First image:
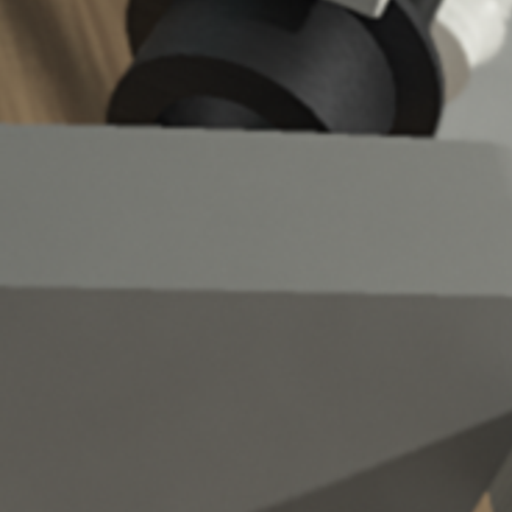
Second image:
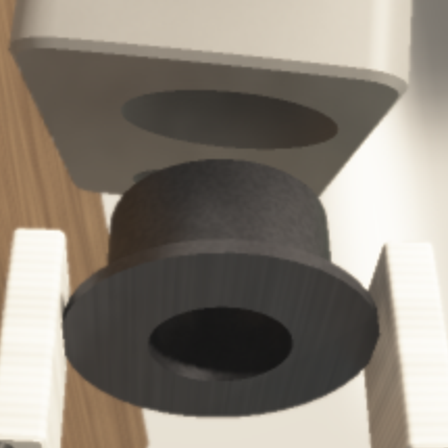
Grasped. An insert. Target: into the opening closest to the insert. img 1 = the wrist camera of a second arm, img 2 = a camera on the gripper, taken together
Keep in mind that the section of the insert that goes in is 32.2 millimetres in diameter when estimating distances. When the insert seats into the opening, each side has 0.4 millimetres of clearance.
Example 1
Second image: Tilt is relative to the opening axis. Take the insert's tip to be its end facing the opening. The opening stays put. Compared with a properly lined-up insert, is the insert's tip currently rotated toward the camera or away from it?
The tip is rotated 29° away from the camera.
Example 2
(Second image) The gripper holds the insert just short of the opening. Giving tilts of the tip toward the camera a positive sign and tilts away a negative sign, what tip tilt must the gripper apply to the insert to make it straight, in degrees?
+29°
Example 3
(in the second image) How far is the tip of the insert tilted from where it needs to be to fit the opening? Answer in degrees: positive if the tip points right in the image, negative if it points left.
-5°
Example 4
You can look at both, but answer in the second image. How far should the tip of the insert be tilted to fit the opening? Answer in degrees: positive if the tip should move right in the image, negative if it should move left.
+5°
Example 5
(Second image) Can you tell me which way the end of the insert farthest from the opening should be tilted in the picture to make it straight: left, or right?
Left
